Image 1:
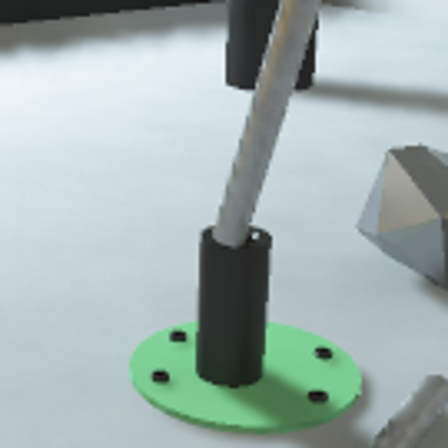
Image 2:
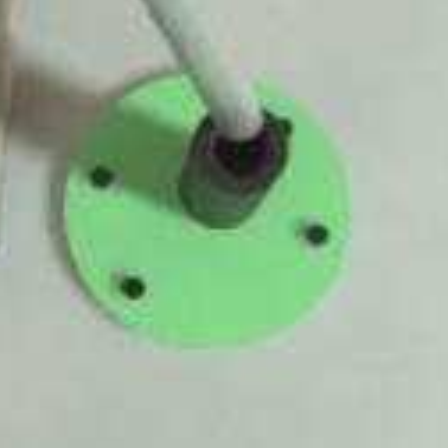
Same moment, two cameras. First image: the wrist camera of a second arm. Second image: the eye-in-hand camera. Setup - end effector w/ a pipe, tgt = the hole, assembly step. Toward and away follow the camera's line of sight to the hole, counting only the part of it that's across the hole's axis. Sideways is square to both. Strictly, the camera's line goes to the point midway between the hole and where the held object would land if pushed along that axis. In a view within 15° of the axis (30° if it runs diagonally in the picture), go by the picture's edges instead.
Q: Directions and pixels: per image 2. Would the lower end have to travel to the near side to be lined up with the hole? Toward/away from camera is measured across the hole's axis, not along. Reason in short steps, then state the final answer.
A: Image 2: lower end at x=239, y=118, hole at x=240, y=147
Image 1: lower end at x=228, y=238, hole at x=235, y=235
Let g be the gap along the axis, d the offset away from image 2's camera, and s the offset to the right in image 2
s ≈ -2.8 mm
In image 2 it looks 5.3 mm out along the axis: 0.26 g + 0.97 d + 0.02 s = 5.3
In image 1 it looks -0.7 mm out along the axis: 0.94 g - 0.23 d + 0.26 s = -0.7
Solving: g = 1.3 mm, d = 5.2 mm
Answer: Yes
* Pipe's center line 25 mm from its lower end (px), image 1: x=253, y=155
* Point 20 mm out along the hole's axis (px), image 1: x=239, y=167
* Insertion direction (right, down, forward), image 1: [0.00, 0.94, 0.35]
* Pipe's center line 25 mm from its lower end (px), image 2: x=221, y=83
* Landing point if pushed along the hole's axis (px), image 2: x=238, y=119
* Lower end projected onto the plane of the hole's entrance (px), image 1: x=228, y=242
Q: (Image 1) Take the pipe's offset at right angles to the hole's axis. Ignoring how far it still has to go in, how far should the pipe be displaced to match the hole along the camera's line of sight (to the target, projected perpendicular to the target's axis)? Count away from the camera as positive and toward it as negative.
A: +5.5 mm
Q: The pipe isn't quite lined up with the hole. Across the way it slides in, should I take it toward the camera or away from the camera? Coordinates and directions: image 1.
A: away
